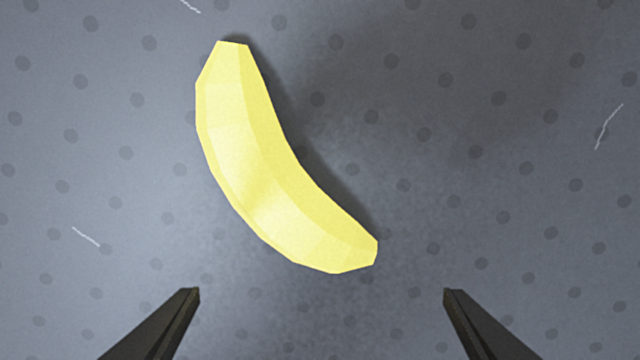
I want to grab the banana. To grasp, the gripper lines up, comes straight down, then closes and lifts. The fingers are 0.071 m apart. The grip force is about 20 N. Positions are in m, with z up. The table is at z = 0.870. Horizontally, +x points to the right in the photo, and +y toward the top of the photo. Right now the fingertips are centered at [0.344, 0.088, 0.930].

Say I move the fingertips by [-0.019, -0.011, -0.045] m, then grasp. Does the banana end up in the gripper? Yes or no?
No

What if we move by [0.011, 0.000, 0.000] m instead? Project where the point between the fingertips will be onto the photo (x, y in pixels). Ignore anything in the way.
[358, 295]

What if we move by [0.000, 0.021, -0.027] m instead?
[321, 199]
